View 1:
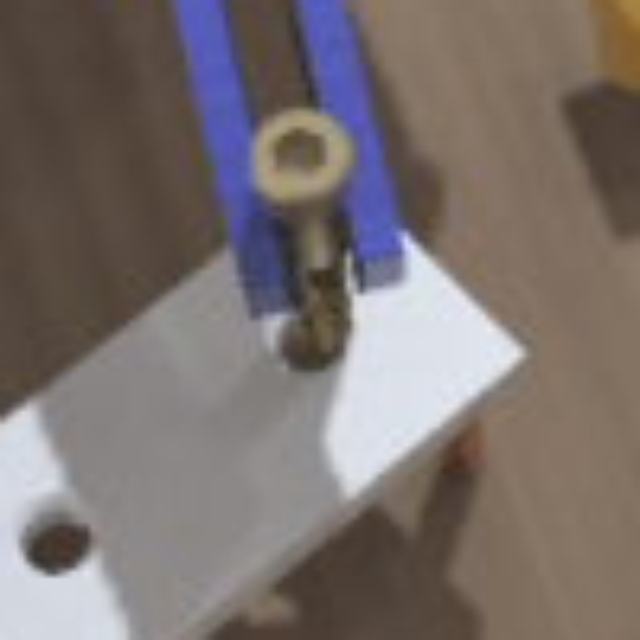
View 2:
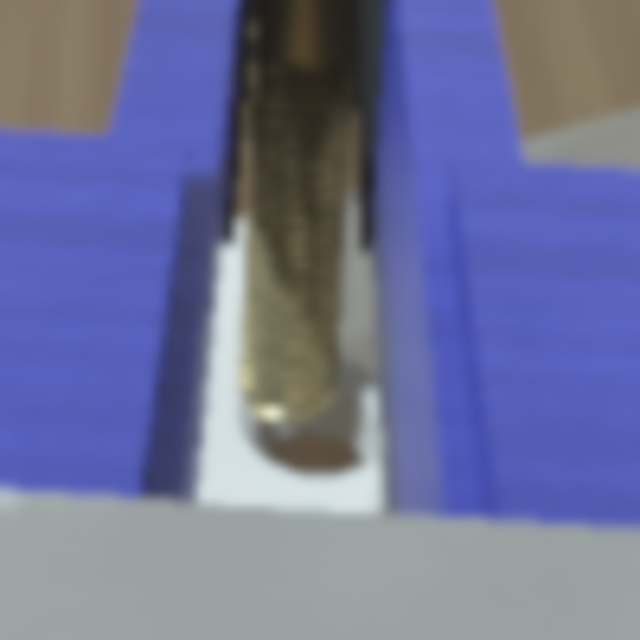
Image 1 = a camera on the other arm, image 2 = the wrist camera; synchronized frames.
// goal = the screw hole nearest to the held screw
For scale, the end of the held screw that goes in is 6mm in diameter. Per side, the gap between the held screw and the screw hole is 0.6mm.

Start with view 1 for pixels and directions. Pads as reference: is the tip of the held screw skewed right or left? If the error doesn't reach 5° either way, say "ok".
ok

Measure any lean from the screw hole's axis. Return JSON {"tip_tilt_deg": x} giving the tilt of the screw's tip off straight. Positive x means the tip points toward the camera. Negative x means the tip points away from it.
{"tip_tilt_deg": -6}

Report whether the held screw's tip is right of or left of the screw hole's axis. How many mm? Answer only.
2 mm right

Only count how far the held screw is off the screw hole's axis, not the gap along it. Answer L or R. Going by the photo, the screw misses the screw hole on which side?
R

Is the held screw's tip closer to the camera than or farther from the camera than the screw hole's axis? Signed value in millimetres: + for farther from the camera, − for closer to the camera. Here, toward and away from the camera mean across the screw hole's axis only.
0

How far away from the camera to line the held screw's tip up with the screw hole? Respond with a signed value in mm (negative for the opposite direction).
0
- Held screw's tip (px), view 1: [325, 324]
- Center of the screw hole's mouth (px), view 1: [308, 336]
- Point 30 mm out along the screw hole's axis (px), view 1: [278, 196]
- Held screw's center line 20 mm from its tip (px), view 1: [314, 251]
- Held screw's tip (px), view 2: [286, 389]
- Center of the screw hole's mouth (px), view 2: [317, 414]
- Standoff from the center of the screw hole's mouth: 2 mm
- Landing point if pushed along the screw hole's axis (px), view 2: [285, 411]
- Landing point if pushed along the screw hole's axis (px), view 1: [326, 332]
